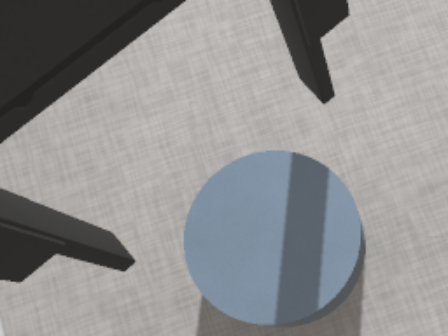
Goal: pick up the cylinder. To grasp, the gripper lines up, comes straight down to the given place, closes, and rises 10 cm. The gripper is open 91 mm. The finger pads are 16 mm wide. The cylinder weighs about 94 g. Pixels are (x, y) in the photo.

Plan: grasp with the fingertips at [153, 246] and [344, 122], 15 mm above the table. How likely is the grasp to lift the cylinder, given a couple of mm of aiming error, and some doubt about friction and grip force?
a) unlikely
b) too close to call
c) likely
b
